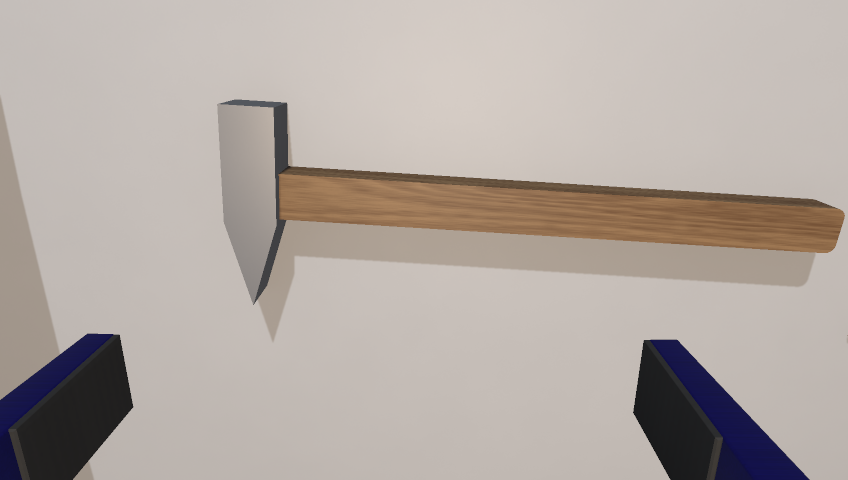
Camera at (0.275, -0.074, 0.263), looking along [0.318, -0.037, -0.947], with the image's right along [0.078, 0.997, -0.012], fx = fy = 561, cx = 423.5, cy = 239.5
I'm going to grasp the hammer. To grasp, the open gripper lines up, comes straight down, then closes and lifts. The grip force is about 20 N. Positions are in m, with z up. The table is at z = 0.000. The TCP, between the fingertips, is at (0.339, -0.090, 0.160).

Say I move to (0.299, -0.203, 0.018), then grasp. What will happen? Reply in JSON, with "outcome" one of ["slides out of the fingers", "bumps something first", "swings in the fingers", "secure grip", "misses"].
{"outcome": "bumps something first"}

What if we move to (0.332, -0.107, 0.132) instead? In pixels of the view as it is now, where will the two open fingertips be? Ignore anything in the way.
(112, 294) and (534, 298)

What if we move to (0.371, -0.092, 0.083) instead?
(254, 334) and (553, 337)

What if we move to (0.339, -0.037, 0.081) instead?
(396, 236) and (713, 239)

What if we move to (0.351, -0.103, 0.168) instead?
(62, 448) and (586, 454)

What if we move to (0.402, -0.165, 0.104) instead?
(44, 456) and (353, 459)

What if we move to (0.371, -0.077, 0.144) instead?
(240, 443) and (662, 448)
